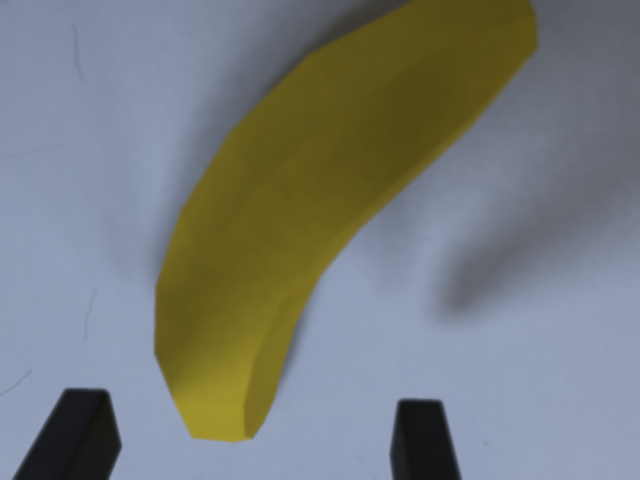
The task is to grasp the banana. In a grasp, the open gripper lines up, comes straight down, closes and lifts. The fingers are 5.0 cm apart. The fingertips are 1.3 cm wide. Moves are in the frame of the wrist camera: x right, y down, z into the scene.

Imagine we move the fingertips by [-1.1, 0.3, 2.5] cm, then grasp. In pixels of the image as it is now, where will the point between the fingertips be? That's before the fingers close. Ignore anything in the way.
[221, 398]

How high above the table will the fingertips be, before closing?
0.8 cm

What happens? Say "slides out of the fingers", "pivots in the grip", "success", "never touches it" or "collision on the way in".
success
